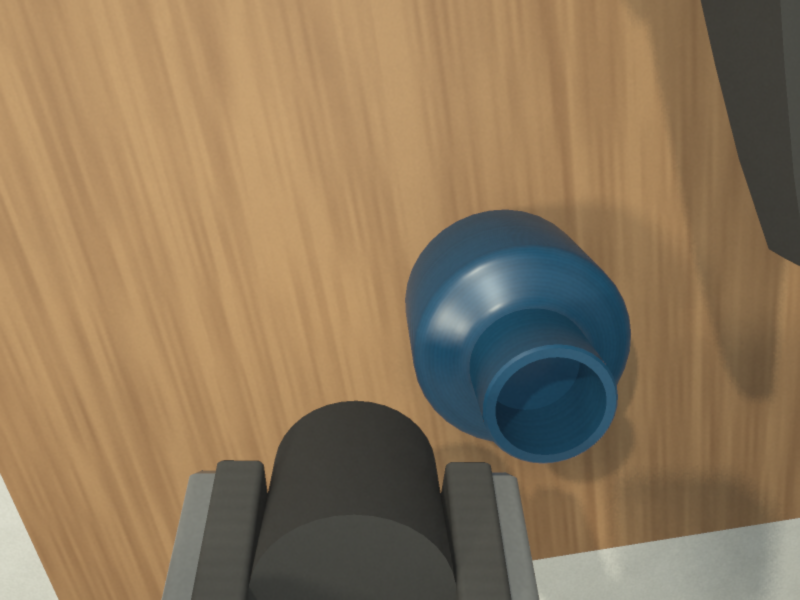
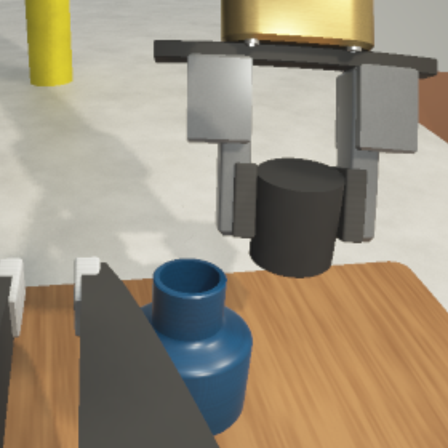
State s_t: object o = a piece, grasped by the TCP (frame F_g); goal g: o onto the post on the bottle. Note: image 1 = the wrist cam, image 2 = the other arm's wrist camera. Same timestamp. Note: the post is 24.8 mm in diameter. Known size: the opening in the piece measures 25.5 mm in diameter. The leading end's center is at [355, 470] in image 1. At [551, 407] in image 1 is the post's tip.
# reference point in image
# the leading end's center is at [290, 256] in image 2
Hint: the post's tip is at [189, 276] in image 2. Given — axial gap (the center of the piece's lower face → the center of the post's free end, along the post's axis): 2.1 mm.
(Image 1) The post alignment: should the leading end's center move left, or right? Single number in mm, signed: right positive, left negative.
37
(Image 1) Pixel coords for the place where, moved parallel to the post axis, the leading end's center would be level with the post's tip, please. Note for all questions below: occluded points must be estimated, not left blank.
[355, 463]
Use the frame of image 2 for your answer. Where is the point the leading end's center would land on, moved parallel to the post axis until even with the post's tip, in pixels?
[289, 261]
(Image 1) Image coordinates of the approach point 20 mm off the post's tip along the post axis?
[583, 472]
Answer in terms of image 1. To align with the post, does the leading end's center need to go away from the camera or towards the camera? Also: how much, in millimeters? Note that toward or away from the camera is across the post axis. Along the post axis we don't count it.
towards, 3 mm
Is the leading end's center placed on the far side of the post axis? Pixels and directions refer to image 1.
yes
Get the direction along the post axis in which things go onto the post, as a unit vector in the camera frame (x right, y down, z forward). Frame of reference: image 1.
[-0.04, -0.38, 0.93]
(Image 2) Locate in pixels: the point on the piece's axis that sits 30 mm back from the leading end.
[300, 176]
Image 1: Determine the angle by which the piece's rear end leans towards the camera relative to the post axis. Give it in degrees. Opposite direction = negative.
0
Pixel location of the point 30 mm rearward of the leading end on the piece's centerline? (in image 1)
[353, 594]
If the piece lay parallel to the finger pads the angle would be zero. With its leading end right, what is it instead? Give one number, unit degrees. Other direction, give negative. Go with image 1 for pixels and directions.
0
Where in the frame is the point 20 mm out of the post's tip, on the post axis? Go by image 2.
[192, 222]
